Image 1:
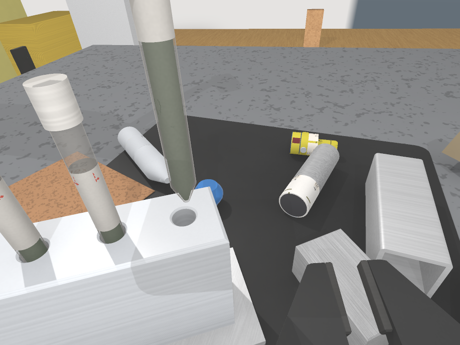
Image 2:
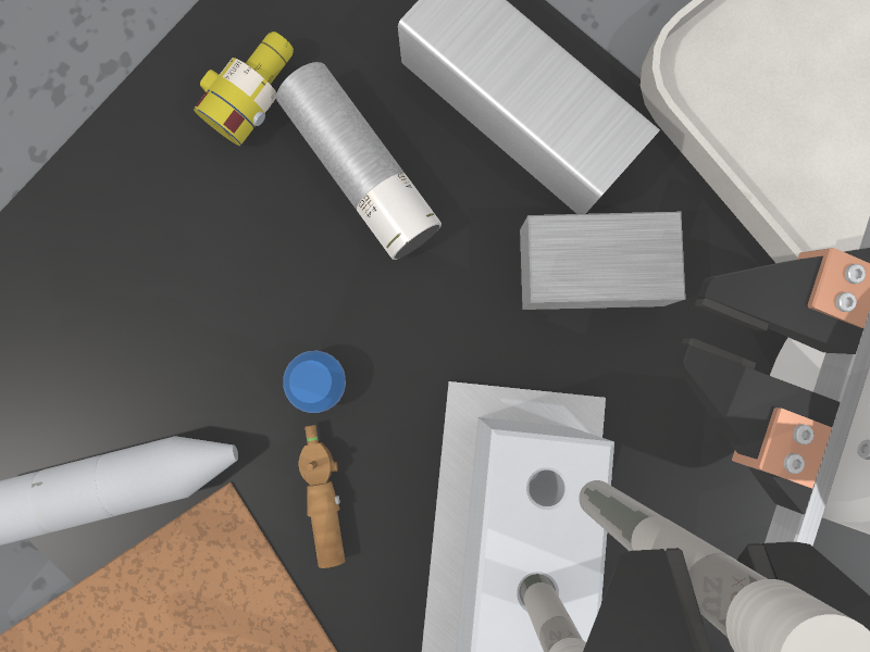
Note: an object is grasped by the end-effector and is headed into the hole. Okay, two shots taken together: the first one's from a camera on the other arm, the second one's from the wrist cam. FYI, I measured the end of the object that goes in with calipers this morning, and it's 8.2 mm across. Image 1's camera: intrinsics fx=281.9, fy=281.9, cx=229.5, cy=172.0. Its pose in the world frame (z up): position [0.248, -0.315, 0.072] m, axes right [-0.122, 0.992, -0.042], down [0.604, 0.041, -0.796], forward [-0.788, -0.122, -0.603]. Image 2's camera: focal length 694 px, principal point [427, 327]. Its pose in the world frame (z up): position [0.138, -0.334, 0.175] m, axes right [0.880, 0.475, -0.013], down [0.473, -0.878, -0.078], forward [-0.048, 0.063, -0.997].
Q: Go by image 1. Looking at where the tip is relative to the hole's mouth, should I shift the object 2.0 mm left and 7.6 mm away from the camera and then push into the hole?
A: Yes. It's already straight, so go ahead.
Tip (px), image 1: [186, 200]
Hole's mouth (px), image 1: [183, 216]
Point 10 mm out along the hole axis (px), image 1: [179, 196]
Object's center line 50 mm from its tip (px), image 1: [156, 37]
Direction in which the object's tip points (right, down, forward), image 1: [0.04, 0.80, 0.60]
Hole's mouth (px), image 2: [547, 488]
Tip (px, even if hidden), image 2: [590, 493]
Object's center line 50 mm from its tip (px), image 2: [656, 542]
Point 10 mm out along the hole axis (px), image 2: [553, 495]
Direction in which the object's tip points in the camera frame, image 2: [0.01, 0.08, 1.00]
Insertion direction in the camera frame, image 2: [0.01, 0.08, 1.00]
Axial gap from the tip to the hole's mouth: 14.3 mm
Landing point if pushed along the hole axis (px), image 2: [577, 484]
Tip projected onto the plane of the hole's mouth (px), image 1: [191, 229]
